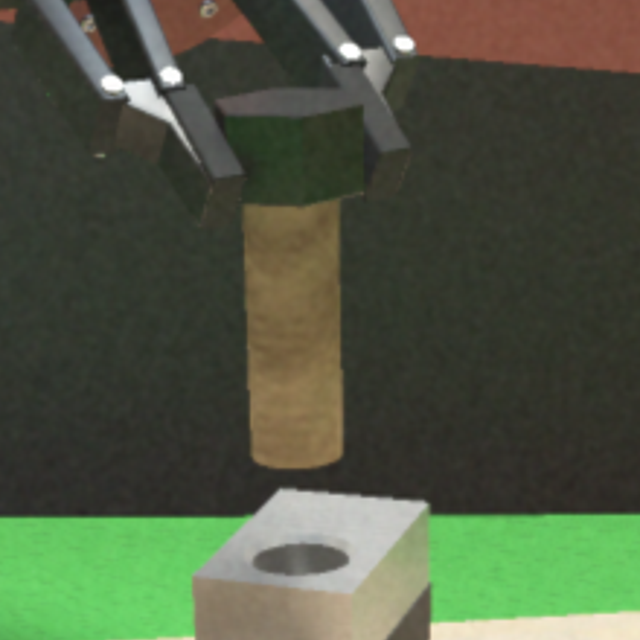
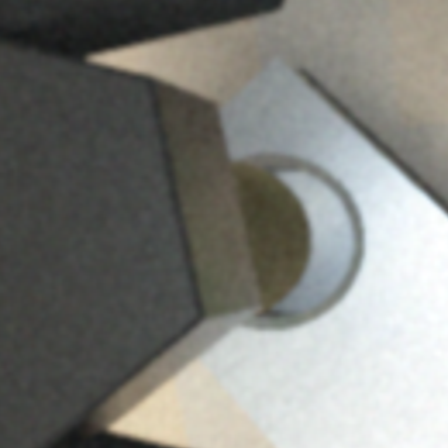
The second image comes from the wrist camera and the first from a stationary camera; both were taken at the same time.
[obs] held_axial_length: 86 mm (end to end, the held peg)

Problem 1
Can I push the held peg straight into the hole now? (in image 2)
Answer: Yes. It's lined up and straight, so guide it straight in.
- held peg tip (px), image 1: x=297, y=453
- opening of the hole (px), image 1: x=300, y=554
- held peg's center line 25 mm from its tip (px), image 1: x=294, y=356
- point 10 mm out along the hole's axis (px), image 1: x=299, y=517
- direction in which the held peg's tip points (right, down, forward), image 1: [0.06, 0.90, 0.44]
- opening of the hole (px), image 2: x=265, y=242
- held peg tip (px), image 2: x=226, y=240
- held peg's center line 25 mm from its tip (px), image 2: x=179, y=240
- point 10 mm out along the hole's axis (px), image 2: x=252, y=242
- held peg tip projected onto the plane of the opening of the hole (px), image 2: x=264, y=240
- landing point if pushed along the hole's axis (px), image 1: x=299, y=554
